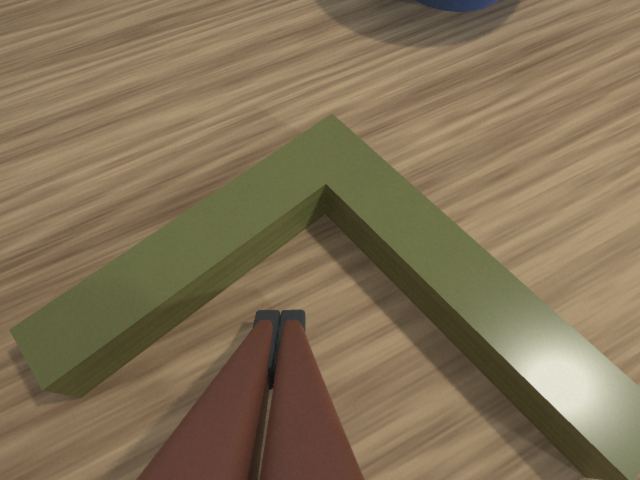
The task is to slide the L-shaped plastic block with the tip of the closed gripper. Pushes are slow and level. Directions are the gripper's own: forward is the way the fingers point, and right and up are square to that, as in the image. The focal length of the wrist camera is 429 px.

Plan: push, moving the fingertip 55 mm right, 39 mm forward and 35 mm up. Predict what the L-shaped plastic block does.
It slides along with almost no turn.
